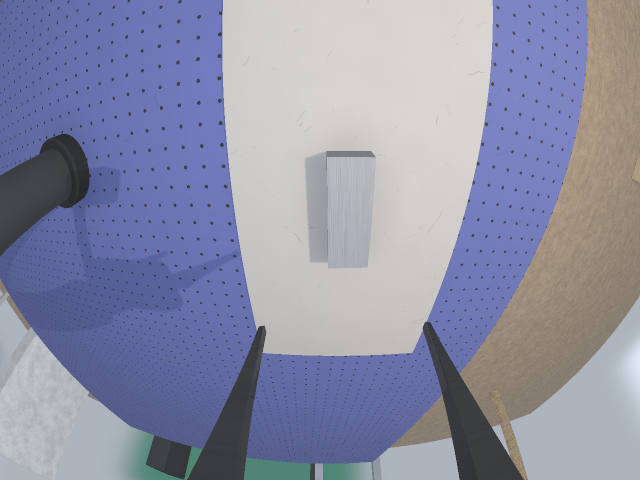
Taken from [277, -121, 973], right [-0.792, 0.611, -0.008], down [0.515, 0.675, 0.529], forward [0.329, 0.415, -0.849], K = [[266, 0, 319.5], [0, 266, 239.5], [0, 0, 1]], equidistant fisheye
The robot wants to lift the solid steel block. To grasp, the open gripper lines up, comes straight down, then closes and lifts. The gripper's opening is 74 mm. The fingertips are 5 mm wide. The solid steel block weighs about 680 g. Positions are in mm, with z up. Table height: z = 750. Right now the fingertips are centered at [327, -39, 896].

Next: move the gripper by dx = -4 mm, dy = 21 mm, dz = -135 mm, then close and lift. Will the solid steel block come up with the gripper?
Yes.
